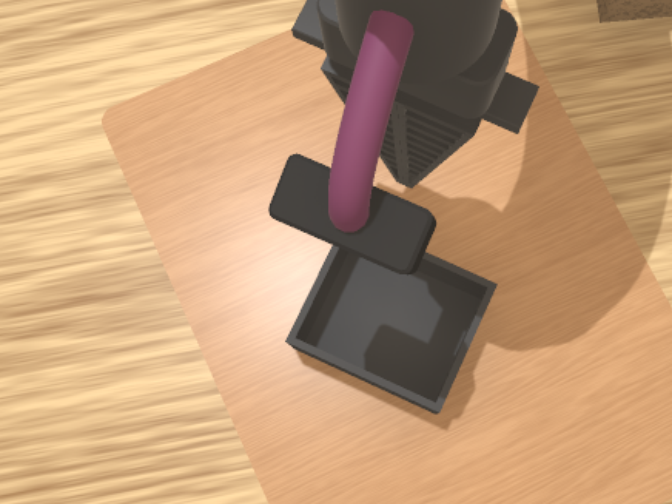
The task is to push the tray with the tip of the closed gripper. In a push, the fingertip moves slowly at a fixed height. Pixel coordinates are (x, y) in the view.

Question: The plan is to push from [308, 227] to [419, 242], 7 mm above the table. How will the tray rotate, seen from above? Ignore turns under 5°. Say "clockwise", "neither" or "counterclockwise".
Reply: clockwise
